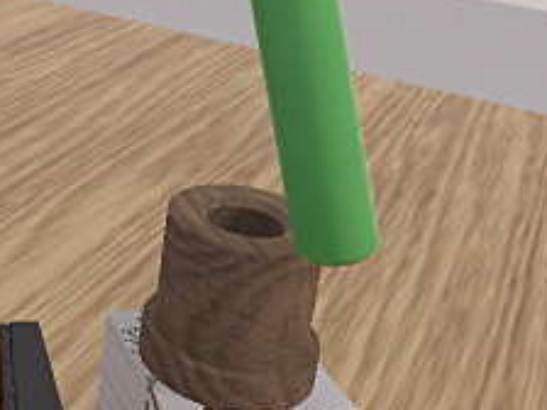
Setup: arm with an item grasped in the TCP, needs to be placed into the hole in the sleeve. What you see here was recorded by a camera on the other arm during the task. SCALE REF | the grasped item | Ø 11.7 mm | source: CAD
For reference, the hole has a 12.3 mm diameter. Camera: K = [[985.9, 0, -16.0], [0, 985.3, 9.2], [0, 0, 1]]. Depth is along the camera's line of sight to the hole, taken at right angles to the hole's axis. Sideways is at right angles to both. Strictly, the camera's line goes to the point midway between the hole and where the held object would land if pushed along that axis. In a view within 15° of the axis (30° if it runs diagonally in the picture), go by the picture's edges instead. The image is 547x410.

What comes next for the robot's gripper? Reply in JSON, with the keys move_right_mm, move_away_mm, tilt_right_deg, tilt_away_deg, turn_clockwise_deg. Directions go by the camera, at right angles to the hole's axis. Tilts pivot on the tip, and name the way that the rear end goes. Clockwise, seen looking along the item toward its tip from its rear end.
{"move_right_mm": -13.9, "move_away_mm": 12.9, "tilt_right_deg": 18, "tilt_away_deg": -3, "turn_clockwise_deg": 0}
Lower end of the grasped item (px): (338, 253)
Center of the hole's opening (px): (246, 216)
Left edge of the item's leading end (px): (305, 255)
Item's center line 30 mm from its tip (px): (303, 51)
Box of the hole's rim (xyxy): [207, 199, 285, 234]
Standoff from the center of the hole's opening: 3 mm
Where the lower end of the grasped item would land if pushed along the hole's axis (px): (334, 273)
